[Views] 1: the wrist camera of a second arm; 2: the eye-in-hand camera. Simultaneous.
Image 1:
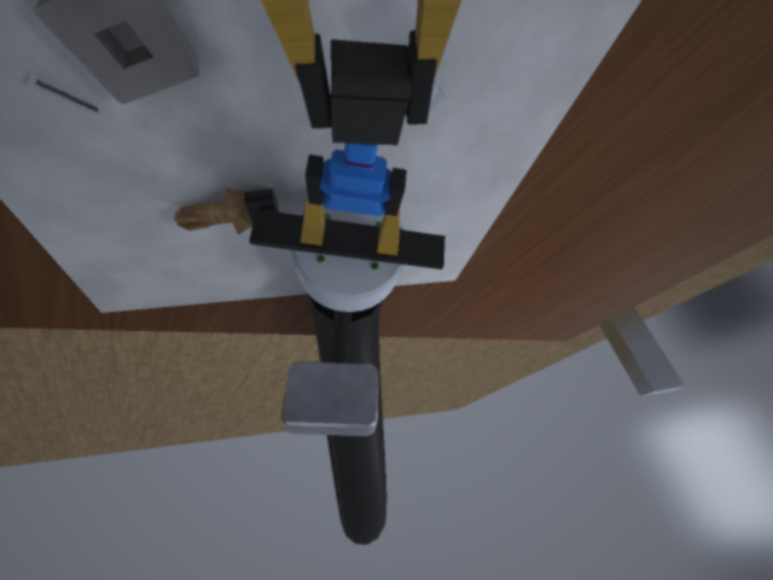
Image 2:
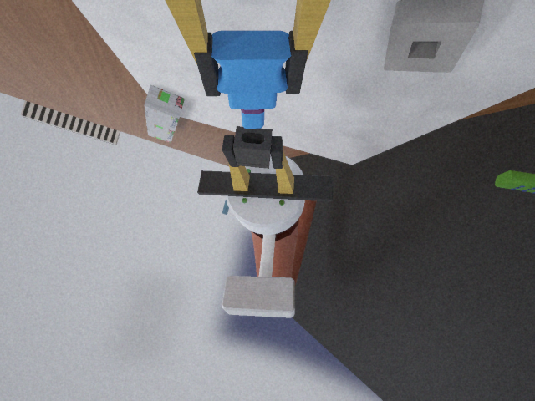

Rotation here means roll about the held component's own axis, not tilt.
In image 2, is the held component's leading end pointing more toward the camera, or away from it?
away
